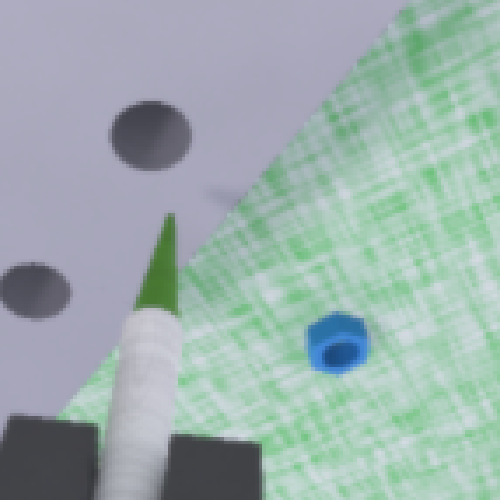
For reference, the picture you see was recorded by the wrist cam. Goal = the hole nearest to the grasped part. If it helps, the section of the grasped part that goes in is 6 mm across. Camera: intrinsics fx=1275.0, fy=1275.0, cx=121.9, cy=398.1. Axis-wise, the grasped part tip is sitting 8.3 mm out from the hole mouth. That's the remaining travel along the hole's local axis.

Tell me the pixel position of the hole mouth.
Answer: (151, 137)

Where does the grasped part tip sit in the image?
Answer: (170, 217)

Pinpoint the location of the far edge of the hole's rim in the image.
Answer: (150, 171)

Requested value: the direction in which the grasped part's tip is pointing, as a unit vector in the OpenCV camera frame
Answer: [0.12, -0.69, 0.72]

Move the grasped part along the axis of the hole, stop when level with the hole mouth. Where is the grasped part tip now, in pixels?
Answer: (171, 179)

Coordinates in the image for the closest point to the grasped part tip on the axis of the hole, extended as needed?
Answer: (150, 174)

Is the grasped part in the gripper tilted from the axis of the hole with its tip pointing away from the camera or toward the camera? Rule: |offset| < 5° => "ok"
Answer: ok

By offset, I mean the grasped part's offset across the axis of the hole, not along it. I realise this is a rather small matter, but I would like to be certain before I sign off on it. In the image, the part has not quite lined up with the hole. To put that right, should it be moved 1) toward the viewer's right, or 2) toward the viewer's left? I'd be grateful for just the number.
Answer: 2

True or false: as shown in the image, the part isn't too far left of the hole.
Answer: True

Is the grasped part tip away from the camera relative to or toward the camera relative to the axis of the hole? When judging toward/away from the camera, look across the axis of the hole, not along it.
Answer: away

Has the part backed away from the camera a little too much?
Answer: Yes

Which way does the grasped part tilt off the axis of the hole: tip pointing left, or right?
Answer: right

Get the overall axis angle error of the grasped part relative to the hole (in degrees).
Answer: 5°
